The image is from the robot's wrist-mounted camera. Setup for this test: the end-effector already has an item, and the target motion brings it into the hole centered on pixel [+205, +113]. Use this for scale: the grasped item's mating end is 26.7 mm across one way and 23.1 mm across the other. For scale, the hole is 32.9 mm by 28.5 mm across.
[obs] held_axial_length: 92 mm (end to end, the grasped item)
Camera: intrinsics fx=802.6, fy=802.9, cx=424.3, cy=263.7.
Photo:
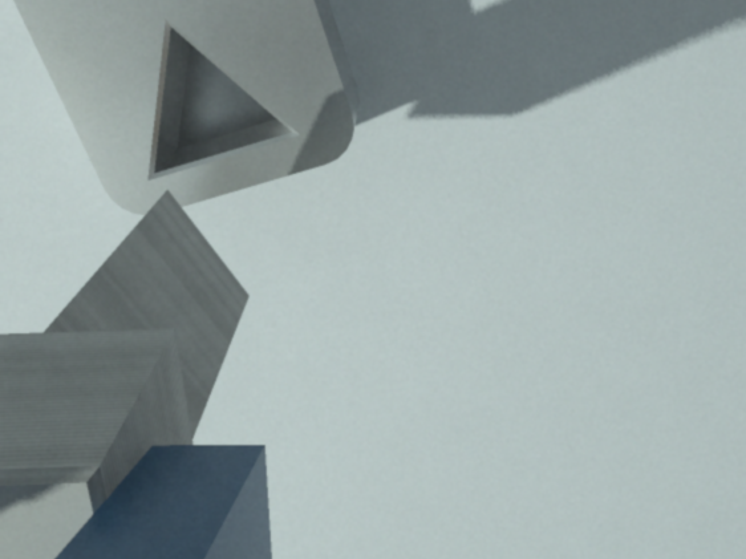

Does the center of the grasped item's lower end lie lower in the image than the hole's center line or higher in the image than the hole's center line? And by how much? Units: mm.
lower, 24 mm
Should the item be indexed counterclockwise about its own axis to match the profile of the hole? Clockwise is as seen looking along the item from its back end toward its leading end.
yes
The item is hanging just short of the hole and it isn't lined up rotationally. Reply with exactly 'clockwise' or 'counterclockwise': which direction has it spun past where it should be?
clockwise
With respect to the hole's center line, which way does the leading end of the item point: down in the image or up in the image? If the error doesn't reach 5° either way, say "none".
none
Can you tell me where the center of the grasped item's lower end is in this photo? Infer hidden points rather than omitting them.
(178, 262)
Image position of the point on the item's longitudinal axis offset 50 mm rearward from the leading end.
(91, 397)
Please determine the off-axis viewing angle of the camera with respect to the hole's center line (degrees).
19°
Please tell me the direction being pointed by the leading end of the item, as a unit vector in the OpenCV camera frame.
[-0.03, -0.39, 0.92]
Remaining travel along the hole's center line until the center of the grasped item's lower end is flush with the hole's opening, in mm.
26 mm
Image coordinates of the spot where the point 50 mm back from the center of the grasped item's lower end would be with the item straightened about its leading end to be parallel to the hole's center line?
(89, 402)
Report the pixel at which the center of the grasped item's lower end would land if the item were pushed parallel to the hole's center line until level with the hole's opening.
(207, 217)
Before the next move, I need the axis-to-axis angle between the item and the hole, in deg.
1°
